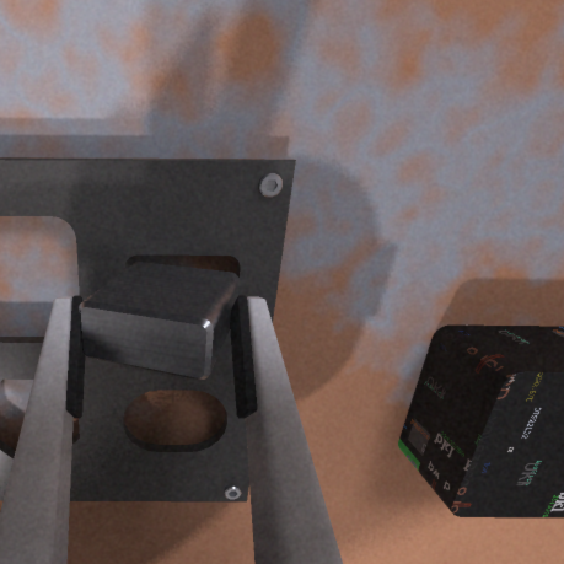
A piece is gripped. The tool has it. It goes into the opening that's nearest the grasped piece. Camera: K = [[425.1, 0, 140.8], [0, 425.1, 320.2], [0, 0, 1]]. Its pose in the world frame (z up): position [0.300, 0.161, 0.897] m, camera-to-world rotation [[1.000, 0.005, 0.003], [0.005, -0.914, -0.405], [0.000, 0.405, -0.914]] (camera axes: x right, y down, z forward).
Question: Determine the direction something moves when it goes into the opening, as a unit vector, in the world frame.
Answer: [0.00, 0.00, -1.00]
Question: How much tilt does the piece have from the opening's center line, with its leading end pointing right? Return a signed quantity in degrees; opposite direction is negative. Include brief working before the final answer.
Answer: Leading end at [183, 290]
20 mm back along its center line: [156, 322]
If it were straight, that would be at [192, 323]
The difference has a component of 34.6 px left
At about 4.88 px/mm, that's 34.6 / 4.88 = 7.1 mm
Its tail end leans asin(7.1 / 20) = 21° that way, so its leading end points right
=> 21
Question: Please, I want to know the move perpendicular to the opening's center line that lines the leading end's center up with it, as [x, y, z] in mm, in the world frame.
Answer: [-0.1, 0.0, 0.0]
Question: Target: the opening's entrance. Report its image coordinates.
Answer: [181, 284]
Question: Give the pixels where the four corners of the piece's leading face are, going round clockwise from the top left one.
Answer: [136, 263], [236, 275], [232, 317], [136, 303]
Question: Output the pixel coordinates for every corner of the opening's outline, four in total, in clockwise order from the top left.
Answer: [124, 254], [241, 255], [235, 311], [124, 311]
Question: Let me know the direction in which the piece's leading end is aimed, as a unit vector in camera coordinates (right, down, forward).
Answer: [0.36, -0.39, 0.84]
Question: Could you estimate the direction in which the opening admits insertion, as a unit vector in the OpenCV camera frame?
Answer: [0.00, -0.41, 0.91]
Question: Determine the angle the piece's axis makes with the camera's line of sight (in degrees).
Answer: 26 degrees
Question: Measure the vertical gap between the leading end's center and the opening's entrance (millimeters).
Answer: 4.8 mm
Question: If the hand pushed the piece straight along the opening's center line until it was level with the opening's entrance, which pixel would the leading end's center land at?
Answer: [181, 284]
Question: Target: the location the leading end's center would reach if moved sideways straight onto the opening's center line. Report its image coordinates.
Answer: [183, 290]
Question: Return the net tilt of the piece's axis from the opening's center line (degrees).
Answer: 21 degrees
